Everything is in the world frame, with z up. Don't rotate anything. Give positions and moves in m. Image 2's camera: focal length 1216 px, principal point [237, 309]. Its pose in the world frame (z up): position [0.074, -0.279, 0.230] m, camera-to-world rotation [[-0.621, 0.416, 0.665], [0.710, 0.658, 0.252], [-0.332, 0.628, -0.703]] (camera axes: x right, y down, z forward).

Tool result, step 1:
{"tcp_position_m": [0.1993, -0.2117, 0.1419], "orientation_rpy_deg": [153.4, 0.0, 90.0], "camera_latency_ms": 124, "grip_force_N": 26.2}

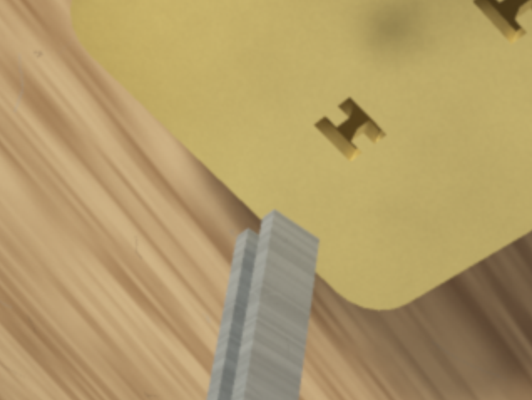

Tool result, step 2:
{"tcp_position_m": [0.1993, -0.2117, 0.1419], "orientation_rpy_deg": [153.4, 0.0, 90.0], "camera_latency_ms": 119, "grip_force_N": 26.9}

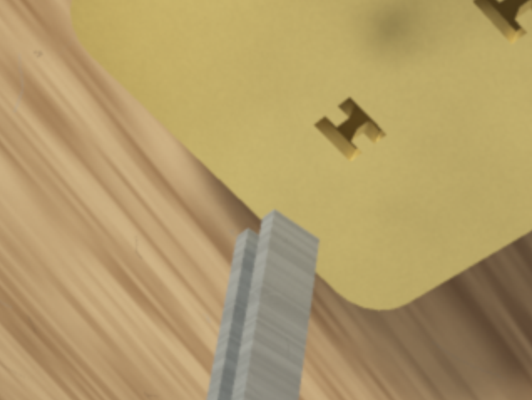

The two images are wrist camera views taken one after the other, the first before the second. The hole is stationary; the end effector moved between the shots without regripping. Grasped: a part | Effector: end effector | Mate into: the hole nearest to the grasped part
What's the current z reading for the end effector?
0.1419 m

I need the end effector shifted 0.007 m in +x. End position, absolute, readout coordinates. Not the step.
[0.2063, -0.2117, 0.1419]
